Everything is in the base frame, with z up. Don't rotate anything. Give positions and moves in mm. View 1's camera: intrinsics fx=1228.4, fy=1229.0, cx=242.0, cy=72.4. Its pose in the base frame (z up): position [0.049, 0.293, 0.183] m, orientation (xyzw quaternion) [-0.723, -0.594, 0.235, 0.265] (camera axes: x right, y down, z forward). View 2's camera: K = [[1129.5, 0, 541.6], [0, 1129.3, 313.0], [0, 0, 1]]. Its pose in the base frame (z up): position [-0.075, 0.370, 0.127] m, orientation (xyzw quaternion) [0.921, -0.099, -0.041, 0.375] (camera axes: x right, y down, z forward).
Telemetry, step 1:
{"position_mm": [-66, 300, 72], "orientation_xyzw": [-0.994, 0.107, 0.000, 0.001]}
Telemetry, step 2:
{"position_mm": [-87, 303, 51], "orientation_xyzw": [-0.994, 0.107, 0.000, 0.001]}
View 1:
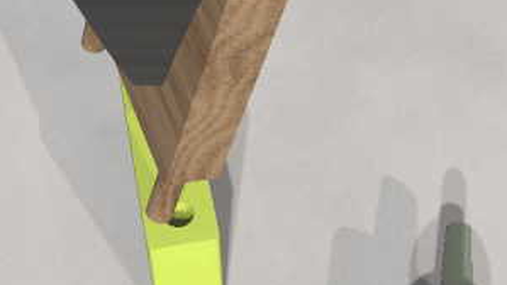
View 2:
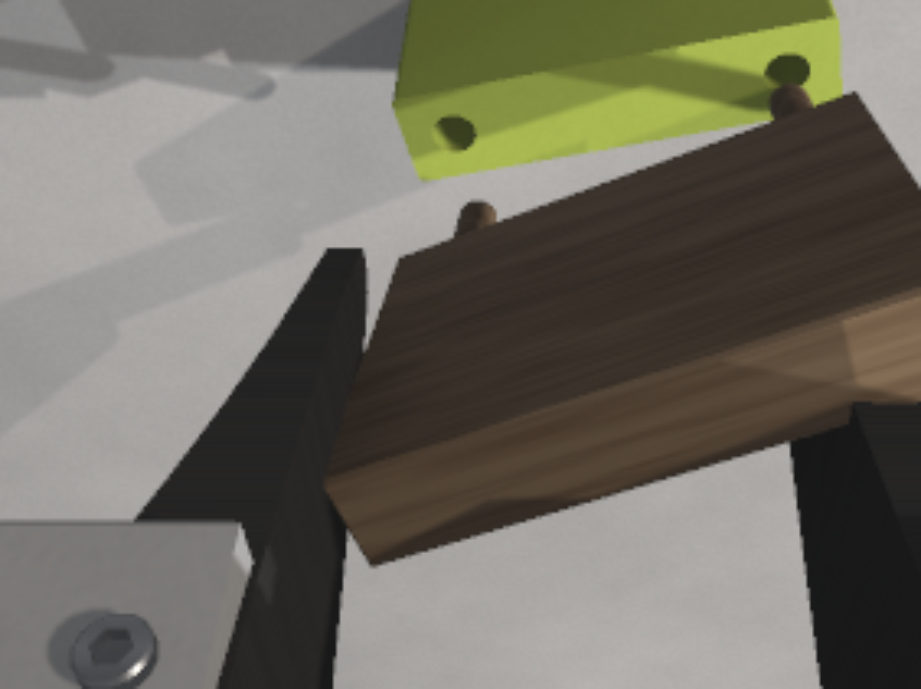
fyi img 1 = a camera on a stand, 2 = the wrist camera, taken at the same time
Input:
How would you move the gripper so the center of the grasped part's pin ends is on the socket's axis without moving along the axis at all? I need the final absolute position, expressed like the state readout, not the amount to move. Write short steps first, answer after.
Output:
Now at [-87, 303, 51]
Move by [0, 6, 0]
x: -87 + 0 = -87
y: 303 + 6 = 309
z: 51 + 0 = 51
Answer: [-87, 309, 51]
